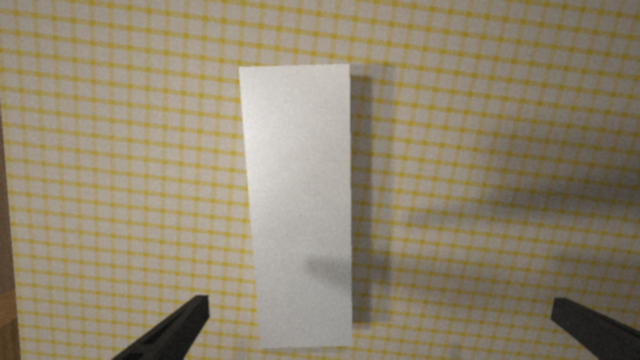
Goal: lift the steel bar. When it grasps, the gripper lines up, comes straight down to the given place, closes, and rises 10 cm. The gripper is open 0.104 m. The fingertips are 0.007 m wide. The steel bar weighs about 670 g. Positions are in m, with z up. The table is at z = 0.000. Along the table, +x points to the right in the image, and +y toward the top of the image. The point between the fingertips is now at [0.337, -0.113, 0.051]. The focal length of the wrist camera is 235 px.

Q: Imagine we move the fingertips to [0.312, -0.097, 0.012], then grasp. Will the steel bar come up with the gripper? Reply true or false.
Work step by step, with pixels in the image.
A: Open fingertips: [193, 216] and [419, 218]
Their height above the table: 0.012 m
Way in: clear.
The fingers overlap it by 0.003 m from their tips.
Width at the pads: 0.044 m
Once gripped, the pads press on it head-on.
Weight: about 670 g
Center of mass: [302, 214], 0.001 m horizontally from the middle of where it's gripped
The pads can hold that.
Answer: true

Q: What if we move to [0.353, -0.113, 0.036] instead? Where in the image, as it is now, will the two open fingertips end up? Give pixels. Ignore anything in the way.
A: [271, 277] and [553, 279]

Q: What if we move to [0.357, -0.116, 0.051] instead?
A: [275, 315] and [615, 317]

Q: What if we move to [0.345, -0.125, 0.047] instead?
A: [242, 331] and [557, 333]

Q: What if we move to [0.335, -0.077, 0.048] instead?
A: [198, 188] and [553, 191]

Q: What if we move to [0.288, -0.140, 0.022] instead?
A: [135, 316] and [368, 318]

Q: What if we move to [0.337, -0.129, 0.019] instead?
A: [245, 290] and [476, 292]
